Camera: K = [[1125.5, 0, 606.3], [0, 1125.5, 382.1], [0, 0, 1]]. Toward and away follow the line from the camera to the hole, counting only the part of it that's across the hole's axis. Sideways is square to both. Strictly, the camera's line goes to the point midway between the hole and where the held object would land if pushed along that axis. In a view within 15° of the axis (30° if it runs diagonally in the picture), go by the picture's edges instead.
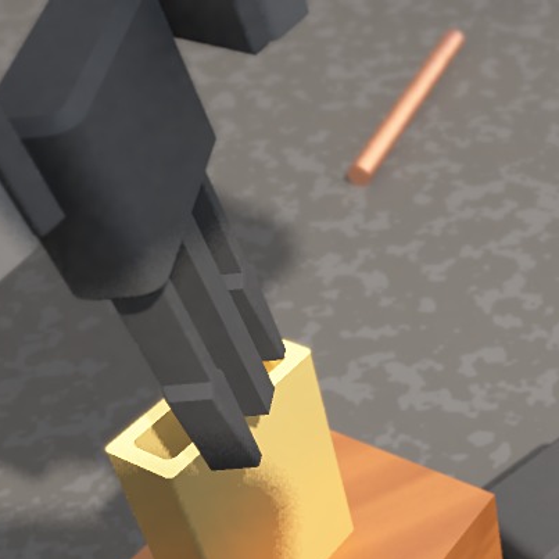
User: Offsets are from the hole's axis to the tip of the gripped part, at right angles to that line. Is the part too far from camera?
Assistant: No

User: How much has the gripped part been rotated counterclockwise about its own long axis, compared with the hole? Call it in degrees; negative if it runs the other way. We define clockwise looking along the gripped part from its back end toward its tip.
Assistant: 29

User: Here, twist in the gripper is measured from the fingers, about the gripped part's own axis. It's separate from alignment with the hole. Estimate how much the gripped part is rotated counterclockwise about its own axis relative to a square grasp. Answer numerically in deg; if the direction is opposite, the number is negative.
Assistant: 28

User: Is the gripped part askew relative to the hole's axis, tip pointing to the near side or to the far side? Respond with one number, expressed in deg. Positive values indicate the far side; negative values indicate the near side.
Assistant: 4

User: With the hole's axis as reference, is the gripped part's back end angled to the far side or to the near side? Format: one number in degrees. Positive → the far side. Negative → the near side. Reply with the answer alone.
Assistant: -4

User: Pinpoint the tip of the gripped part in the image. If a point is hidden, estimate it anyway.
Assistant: (249, 406)

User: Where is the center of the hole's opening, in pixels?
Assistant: (212, 397)

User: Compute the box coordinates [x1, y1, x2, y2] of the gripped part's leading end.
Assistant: [209, 347, 286, 471]

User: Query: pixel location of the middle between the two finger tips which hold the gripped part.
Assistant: (102, 116)

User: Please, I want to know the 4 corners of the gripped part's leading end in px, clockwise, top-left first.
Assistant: (241, 351), (286, 347), (259, 467), (209, 471)

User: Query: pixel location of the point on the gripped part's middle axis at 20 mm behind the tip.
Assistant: (175, 260)

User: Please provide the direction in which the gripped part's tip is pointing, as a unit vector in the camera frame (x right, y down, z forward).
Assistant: [0.10, 0.66, 0.74]

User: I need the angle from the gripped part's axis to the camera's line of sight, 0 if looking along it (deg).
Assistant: 46

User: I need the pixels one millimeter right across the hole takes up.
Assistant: 9.9

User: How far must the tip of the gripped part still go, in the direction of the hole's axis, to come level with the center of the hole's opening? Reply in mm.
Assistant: 3 mm

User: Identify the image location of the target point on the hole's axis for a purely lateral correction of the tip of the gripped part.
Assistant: (205, 376)

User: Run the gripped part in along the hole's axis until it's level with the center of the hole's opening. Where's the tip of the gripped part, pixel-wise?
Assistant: (256, 427)

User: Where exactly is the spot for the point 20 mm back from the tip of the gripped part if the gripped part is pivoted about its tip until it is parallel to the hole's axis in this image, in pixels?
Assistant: (200, 243)
